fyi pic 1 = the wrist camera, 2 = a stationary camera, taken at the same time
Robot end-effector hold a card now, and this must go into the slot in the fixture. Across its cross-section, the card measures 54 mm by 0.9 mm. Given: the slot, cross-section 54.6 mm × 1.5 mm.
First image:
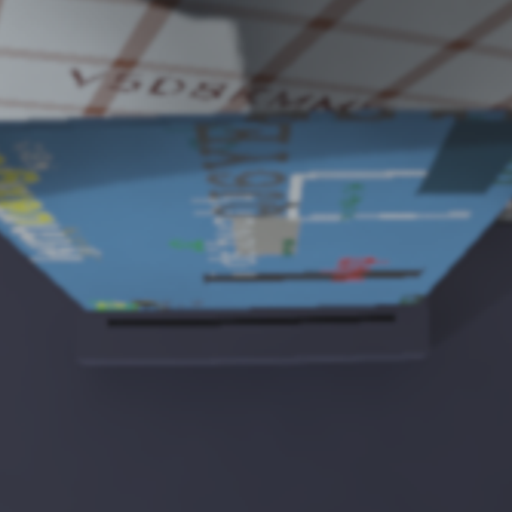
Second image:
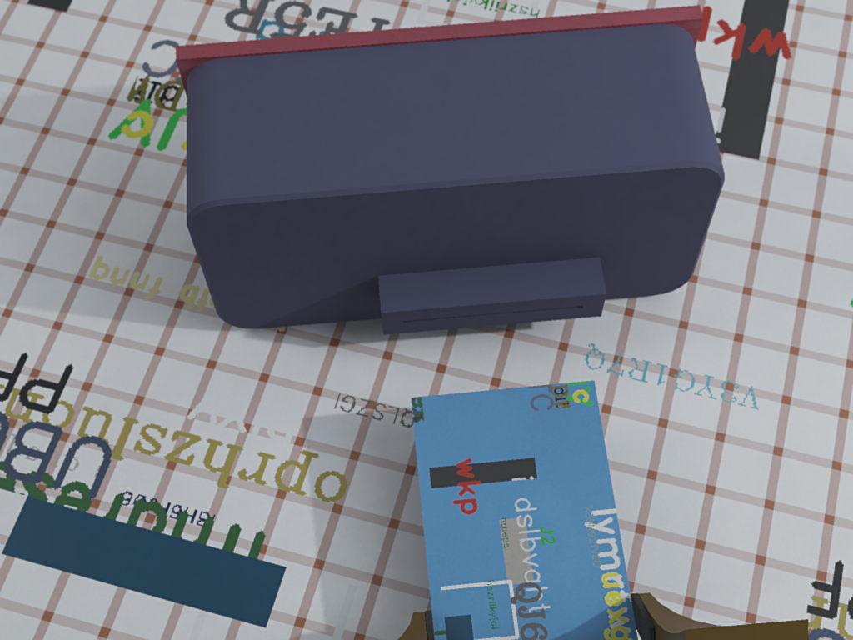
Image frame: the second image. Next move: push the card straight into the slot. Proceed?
No. Swing the card's back end 2 degrees closer to the camera, pivoting on its tip. Then slide it straight in.
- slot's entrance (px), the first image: (252, 321)
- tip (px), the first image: (251, 304)
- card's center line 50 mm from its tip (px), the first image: (246, 230)
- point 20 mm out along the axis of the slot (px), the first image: (251, 307)
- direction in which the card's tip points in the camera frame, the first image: [0.04, 0.26, 0.97]
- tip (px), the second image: (502, 389)
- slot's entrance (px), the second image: (493, 314)
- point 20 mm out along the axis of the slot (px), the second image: (500, 374)
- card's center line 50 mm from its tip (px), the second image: (524, 555)
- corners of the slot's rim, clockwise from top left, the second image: (405, 320), (580, 306), (579, 308), (406, 323)
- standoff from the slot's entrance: 25.0 mm
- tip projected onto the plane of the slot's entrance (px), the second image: (493, 314)
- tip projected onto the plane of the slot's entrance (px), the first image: (252, 322)
